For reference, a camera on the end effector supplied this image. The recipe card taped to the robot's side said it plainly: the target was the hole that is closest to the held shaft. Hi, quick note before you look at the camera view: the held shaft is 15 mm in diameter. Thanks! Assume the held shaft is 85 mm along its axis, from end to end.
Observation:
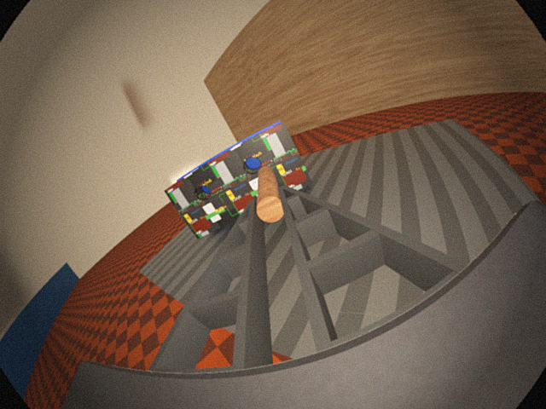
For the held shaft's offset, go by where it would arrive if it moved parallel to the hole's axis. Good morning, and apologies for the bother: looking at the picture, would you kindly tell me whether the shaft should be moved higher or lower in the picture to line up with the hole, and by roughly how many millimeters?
Higher, by 6 mm

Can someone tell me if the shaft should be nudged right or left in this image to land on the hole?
It should be nudged left.

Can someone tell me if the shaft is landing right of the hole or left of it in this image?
It's landing right of it.
